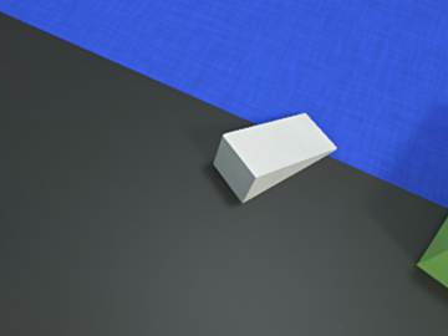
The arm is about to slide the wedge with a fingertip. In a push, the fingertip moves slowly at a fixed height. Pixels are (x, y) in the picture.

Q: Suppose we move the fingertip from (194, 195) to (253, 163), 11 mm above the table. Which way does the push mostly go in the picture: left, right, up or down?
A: right

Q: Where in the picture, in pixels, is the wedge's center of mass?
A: (266, 155)

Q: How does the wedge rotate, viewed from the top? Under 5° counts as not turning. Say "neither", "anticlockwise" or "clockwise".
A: neither
